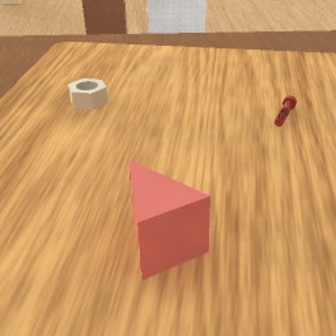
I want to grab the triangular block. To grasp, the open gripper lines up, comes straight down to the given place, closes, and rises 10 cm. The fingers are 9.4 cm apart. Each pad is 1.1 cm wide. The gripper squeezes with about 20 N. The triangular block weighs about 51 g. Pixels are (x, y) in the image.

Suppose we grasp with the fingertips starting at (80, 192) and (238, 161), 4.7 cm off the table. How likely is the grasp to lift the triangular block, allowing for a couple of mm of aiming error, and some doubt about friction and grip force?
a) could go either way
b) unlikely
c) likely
b
